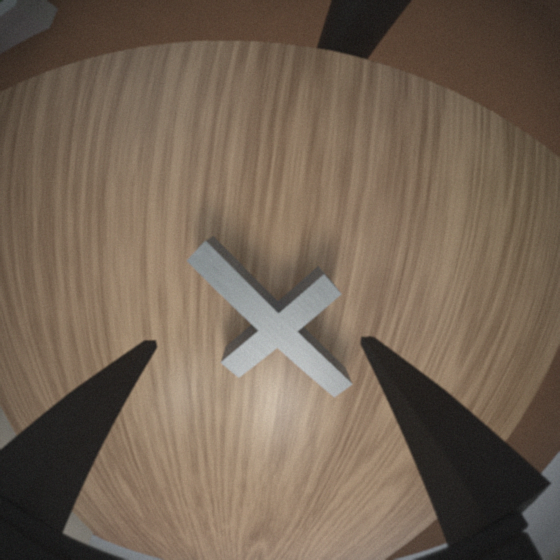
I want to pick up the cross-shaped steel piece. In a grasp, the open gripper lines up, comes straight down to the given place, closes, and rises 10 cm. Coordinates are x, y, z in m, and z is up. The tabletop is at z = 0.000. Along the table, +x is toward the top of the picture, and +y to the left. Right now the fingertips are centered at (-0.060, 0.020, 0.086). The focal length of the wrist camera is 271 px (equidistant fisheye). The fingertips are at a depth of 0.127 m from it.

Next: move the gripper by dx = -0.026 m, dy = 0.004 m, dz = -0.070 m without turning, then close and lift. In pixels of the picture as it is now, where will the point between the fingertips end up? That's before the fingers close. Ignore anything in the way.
(257, 327)

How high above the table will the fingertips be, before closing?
0.015 m

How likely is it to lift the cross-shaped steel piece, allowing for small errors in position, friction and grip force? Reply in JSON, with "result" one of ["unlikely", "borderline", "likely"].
{"result": "likely"}
